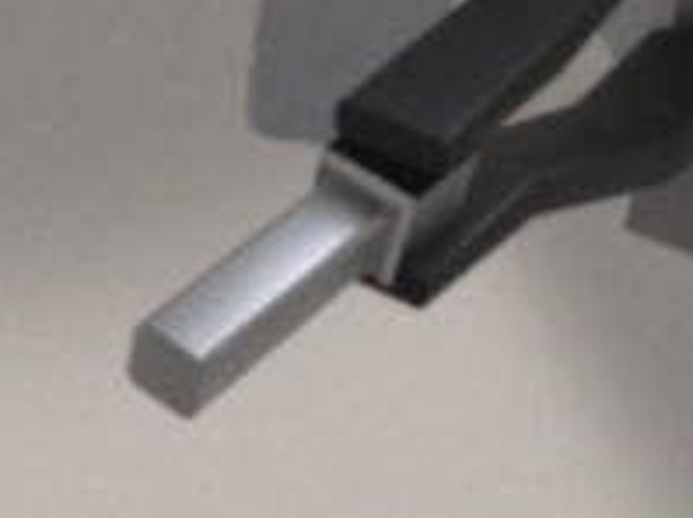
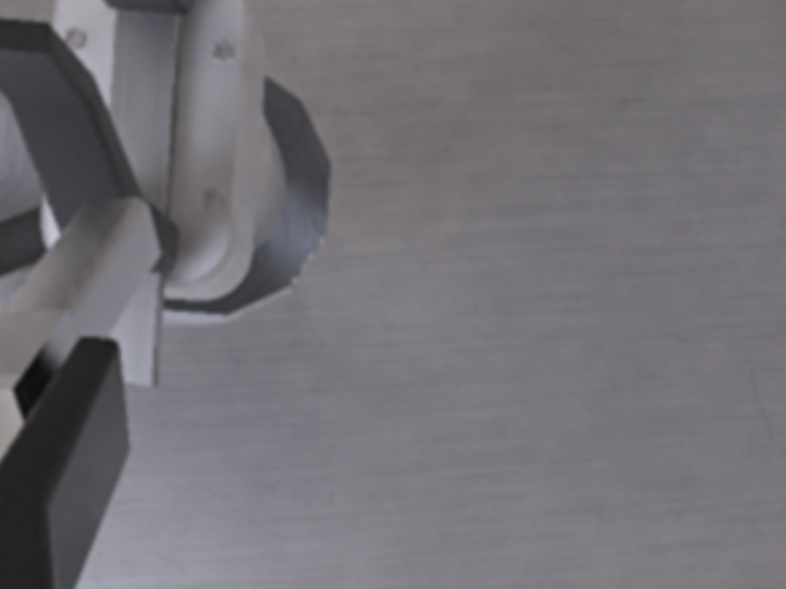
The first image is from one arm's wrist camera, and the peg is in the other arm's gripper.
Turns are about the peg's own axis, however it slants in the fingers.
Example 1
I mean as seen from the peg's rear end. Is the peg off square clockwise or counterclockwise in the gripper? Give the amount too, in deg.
Counterclockwise, 9°
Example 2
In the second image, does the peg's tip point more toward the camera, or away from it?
Away
